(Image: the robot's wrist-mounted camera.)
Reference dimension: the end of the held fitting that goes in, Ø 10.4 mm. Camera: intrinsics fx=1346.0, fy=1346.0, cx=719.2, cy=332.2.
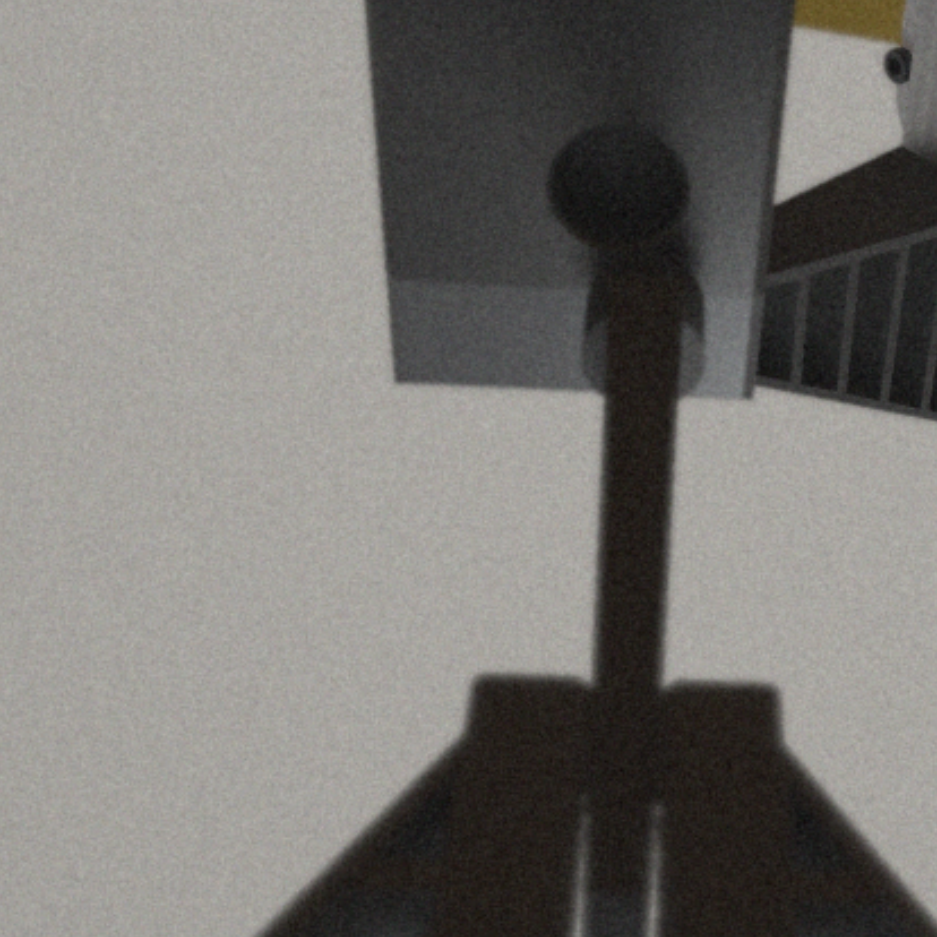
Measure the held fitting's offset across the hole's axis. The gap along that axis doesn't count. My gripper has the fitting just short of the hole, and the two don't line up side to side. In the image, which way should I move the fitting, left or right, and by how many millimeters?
Left, 3.1 mm
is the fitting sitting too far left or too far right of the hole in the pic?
too far right
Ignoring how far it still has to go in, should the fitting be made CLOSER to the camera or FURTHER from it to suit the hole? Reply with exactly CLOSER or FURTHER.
CLOSER
